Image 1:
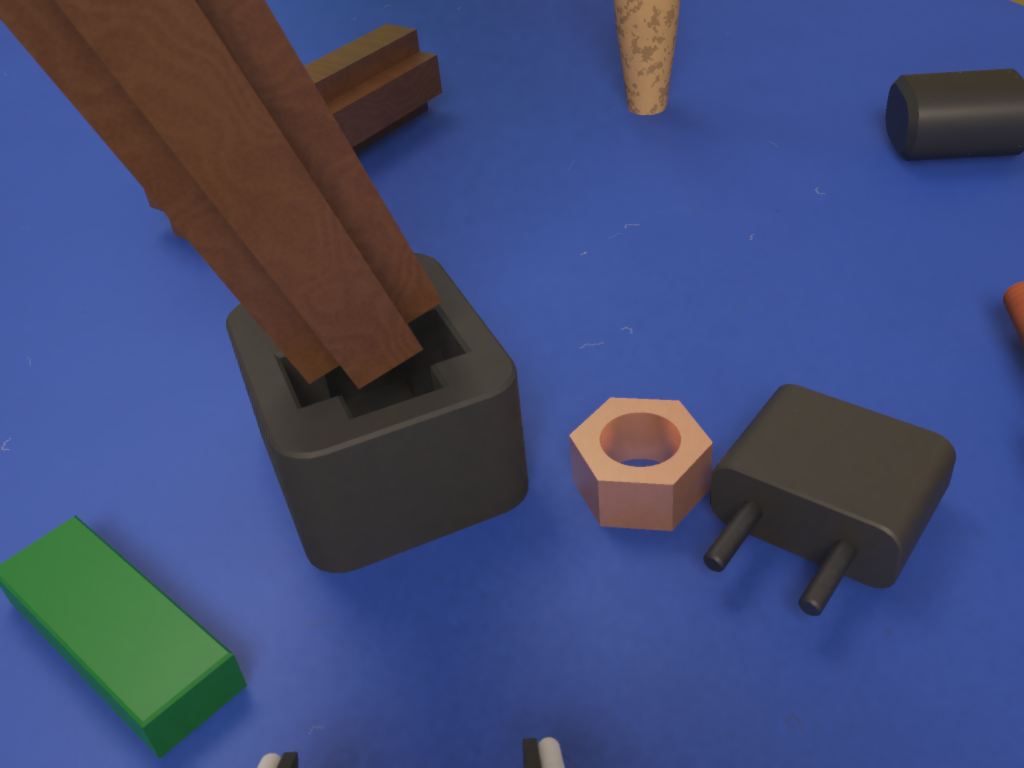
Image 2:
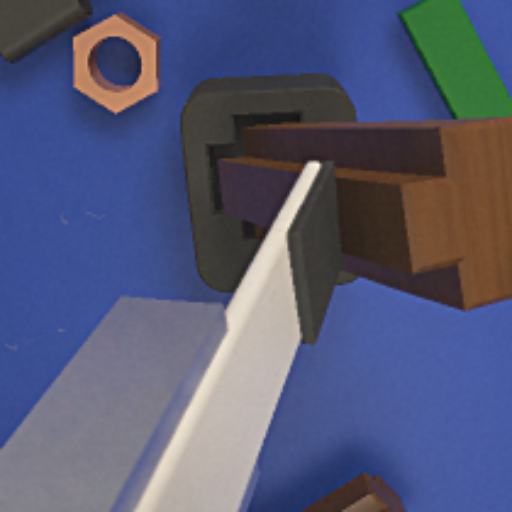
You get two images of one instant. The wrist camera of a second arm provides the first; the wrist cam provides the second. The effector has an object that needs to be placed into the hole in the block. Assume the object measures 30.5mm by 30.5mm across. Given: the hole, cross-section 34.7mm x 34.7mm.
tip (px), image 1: (366, 323)
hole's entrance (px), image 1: (371, 352)
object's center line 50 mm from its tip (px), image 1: (237, 141)
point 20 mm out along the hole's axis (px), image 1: (353, 270)
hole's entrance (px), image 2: (272, 176)
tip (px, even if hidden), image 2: (272, 180)
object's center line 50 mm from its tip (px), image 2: (343, 192)
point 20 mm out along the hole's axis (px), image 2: (273, 194)
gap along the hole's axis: 7.8 mm
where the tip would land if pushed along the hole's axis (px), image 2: (272, 173)
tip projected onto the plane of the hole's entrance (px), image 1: (372, 354)

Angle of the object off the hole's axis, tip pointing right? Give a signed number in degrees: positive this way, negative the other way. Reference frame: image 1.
16.2

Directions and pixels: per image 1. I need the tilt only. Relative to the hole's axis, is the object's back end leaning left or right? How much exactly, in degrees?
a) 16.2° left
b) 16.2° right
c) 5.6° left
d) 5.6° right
a

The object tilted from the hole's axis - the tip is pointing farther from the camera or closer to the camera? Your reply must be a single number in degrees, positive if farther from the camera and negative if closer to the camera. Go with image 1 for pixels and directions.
12.4

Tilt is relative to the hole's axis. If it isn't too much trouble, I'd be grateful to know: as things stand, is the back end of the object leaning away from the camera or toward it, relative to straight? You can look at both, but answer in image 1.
Toward
